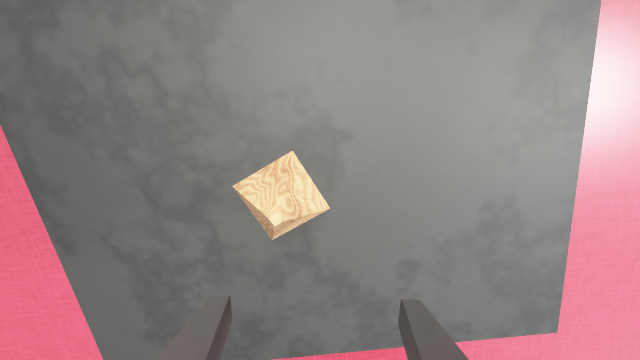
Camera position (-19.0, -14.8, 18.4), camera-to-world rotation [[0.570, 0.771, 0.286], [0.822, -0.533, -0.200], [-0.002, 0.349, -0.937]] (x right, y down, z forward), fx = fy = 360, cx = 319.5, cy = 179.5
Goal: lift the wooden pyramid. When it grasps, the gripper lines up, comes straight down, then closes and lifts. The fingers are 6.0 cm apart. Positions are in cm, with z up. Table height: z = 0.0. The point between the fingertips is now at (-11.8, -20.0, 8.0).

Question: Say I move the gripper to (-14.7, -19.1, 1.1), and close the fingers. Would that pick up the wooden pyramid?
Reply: No

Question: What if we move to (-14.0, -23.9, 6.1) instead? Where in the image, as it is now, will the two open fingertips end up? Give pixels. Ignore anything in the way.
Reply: (134, 284) and (280, 286)
